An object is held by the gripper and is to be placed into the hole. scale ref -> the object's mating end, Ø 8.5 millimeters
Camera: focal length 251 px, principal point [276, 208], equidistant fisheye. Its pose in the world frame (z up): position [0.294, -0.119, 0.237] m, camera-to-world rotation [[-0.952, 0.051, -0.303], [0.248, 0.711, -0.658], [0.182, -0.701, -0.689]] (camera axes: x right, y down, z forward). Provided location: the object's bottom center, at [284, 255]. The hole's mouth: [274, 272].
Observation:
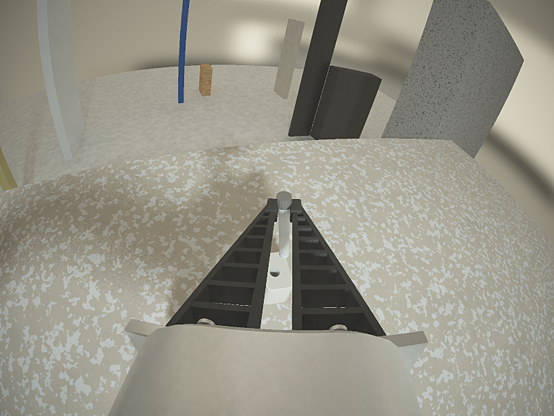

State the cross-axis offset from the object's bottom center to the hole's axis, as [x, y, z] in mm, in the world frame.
[4.5, 2.4, 0.0]
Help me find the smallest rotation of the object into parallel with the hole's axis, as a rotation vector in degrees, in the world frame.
[-4, -11, 0]
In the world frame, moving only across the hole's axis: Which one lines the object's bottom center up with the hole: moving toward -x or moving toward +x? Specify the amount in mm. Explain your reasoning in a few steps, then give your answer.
Move to the right ≈ -2.6 mm, along [-0.85, 0.52, 0.00]
Move away from the viewer ≈ -4.4 mm, along [-0.52, -0.85, 0.00]
x: -2.6 × -0.85 + -4.4 × -0.52 = 4.5 mm
Answer: 4.5 mm +x
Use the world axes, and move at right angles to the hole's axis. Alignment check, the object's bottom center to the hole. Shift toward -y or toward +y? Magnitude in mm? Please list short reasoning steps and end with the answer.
Move to the right ≈ -2.6 mm, along [-0.85, 0.52, 0.00]
Move away from the viewer ≈ -4.4 mm, along [-0.52, -0.85, 0.00]
y: -2.6 × 0.52 + -4.4 × -0.85 = 2.4 mm
Answer: 2.4 mm +y
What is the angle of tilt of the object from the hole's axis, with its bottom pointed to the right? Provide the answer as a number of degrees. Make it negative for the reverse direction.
11
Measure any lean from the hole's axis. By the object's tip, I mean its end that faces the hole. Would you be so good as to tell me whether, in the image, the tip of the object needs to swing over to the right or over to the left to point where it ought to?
It needs to swing 11° over to the left.
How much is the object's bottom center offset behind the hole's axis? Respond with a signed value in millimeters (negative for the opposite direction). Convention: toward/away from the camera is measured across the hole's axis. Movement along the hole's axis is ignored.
4.4
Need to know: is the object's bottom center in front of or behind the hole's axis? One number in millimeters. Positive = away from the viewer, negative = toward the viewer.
4.4
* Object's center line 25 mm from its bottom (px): [284, 237]
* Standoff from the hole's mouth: 25.4 mm
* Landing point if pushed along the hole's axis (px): [278, 269]
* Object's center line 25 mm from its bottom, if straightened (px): [290, 237]
